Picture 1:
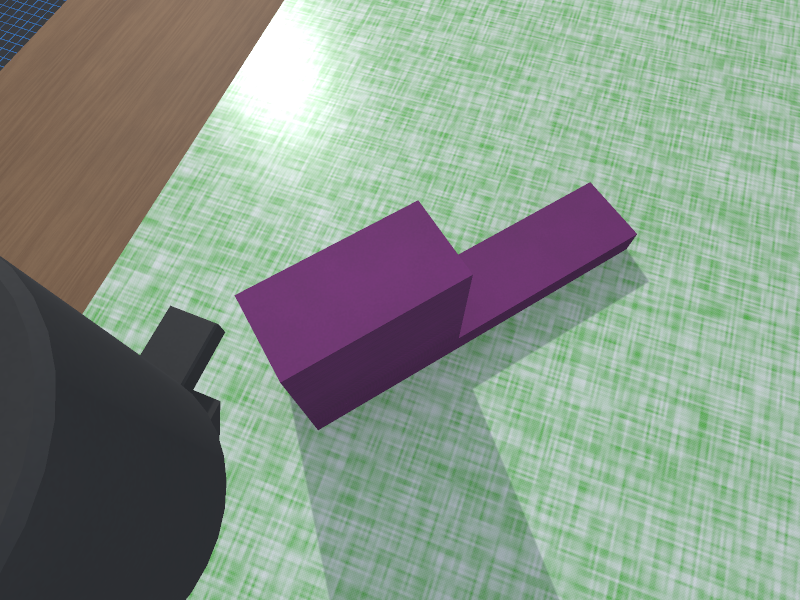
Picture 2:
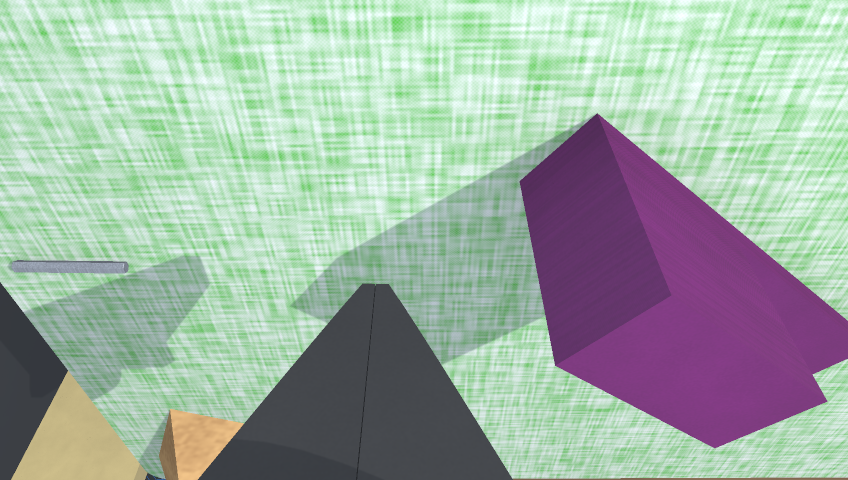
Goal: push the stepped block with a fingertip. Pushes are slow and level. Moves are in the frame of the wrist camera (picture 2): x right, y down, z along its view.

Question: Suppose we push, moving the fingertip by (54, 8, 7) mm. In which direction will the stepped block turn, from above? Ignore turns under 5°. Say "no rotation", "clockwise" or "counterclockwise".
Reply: no rotation

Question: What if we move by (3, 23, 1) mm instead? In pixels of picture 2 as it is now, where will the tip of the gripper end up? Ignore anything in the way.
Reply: (389, 395)

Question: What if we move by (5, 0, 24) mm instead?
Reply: (402, 292)
